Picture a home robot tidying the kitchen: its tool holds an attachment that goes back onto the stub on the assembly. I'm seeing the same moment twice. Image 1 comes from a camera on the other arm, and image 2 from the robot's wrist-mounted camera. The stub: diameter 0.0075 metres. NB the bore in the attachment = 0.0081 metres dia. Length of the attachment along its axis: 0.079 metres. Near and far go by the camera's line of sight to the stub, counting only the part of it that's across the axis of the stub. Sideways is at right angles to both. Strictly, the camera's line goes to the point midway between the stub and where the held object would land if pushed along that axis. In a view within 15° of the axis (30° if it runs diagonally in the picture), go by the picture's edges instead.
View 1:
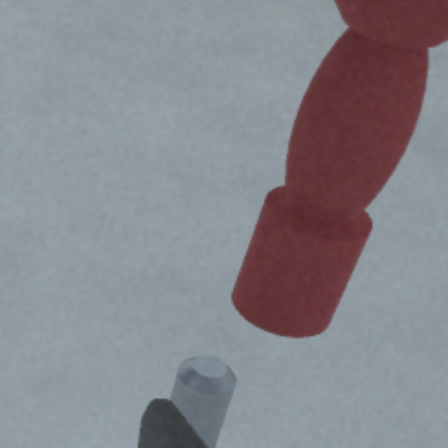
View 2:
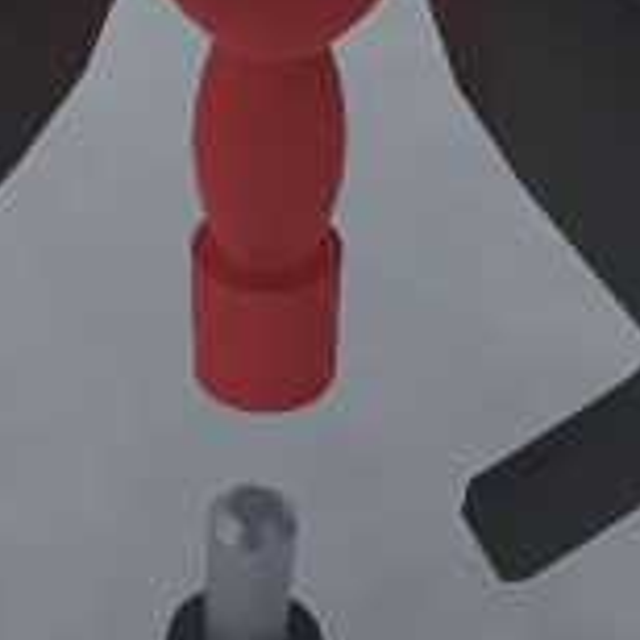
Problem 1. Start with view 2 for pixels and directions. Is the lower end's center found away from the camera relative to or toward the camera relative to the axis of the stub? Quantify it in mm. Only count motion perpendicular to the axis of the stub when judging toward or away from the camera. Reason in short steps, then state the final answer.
View 2: lower end at (264, 367), stub at (254, 506)
View 1: lower end at (279, 308), stub at (209, 366)
Let g be the gap along the axis, d the offset away from view 2's camera, and s the offset to the right in view 2
s ≈ 0.0 mm
In view 2 it looks 11.7 mm out along the axis: 0.63 g + 0.78 d = 11.7
In view 1 it looks 8.6 mm out along the axis: 0.78 g - 0.04 d - 0.62 s = 8.6
Solving: g = 11.3 mm, d = 5.9 mm
=> away, 5.9 mm
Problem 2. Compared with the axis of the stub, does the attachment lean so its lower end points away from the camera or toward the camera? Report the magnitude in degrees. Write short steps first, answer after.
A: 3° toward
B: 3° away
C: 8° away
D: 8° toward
If it were straight, the attachment would be seen about 44° from end-on
It's seen about 47° from end-on
Its top leans 47 - 44 = 3° away from the camera, so its lower end points toward the camera
=> A
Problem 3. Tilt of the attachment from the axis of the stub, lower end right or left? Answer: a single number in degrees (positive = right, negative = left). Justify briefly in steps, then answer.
Lower end at (264, 367)
30 mm back along its center line: (271, 61)
If it were straight, that would be at (287, 72)
The difference has a component of 17.1 px left
At about 14.12 px/mm, that's 17.1 / 14.12 = 1.2 mm
Its top leans asin(1.2 / 30) = 2° that way, so its lower end points right
=> 2
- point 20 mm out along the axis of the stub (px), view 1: (249, 232)
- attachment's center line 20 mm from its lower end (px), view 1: (341, 153)
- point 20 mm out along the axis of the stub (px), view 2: (265, 343)
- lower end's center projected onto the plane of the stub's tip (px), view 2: (258, 455)
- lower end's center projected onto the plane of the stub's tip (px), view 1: (255, 380)
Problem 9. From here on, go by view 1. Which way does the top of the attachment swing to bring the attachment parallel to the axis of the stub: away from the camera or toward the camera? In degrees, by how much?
toward, 2°
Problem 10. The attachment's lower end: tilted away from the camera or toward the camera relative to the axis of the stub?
toward
